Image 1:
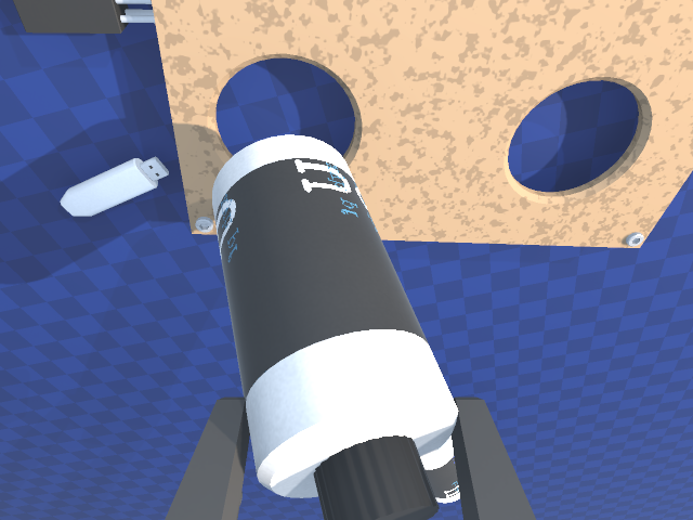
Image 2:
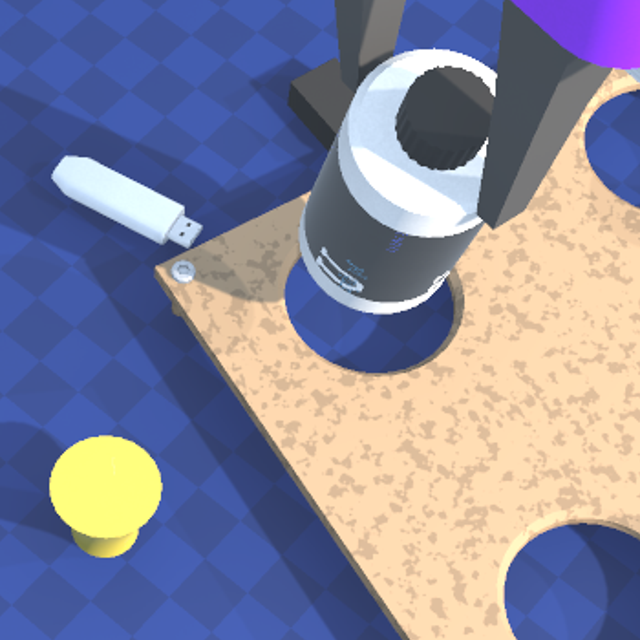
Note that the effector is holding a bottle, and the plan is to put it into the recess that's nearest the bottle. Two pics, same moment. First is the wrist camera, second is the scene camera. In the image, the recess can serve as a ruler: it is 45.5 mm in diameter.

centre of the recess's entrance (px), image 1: (285, 131)
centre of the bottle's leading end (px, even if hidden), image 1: (282, 190)
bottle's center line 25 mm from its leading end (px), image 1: (302, 253)
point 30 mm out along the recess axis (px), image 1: (281, 185)
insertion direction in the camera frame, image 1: [-0.06, -0.70, 0.72]
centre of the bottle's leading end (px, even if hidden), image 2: (375, 240)
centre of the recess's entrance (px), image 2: (370, 294)
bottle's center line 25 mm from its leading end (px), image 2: (393, 208)
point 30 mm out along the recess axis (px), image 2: (384, 233)
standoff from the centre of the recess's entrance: 28.5 mm
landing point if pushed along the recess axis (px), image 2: (362, 298)
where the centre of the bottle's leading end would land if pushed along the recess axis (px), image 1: (286, 138)
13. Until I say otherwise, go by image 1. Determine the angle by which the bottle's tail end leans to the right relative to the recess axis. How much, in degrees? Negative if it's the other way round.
14
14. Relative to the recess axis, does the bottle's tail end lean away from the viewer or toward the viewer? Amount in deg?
4° away
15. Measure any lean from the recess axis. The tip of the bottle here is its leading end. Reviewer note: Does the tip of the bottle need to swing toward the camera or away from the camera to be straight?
The tip needs to swing 4° away from the camera.
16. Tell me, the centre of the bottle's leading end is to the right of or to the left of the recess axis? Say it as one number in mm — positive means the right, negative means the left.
0.3
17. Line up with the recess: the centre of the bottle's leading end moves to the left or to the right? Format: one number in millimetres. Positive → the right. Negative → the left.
-0.3
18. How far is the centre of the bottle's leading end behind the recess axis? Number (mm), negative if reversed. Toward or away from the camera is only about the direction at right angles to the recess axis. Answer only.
2.7
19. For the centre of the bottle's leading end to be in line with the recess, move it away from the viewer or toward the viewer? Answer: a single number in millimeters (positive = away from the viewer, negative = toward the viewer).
-2.7
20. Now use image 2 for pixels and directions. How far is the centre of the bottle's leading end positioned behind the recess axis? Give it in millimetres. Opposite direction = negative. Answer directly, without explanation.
-1.9
